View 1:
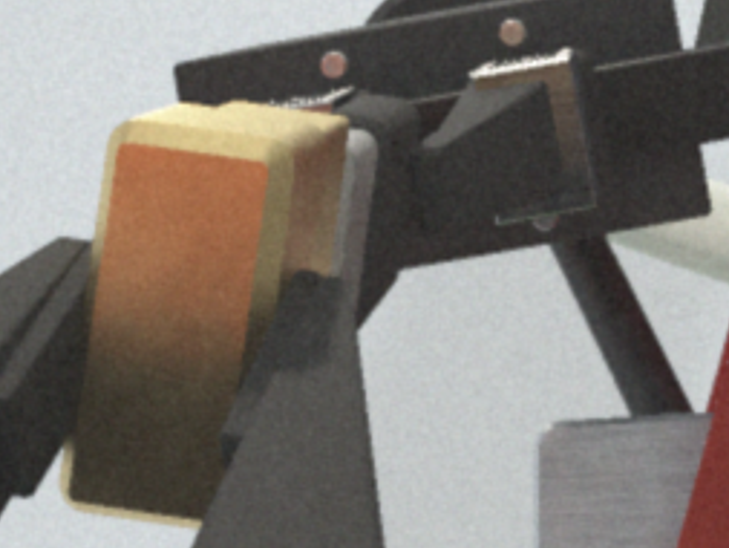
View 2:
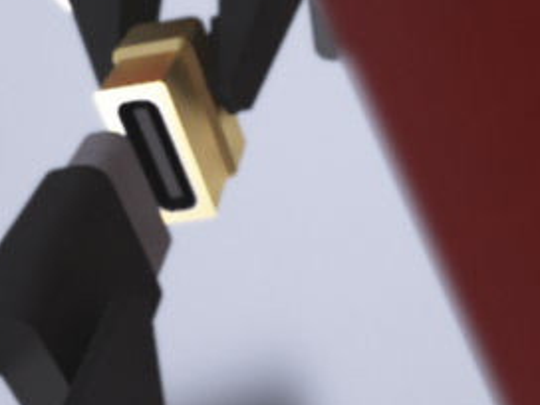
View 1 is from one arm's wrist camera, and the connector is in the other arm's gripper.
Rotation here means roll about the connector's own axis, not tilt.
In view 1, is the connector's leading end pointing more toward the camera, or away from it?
toward

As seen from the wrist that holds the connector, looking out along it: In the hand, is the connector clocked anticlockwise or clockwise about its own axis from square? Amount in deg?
anticlockwise, 18°

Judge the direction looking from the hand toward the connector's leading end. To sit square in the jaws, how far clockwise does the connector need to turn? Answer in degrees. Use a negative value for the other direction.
18

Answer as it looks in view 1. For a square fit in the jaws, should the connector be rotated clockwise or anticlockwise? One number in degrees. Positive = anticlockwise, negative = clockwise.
18
